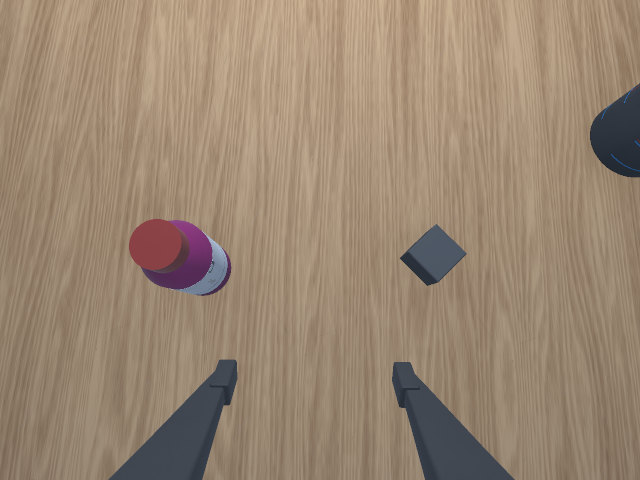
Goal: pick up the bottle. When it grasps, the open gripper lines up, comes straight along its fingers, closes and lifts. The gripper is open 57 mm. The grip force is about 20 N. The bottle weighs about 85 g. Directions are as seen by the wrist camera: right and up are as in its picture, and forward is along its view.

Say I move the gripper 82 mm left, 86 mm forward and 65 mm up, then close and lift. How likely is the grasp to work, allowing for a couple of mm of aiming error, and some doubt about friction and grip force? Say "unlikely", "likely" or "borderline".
unlikely

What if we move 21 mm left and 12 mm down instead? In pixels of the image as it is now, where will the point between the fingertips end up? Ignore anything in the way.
[258, 403]

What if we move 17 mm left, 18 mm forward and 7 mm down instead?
[275, 373]

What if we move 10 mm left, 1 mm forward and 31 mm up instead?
[289, 284]
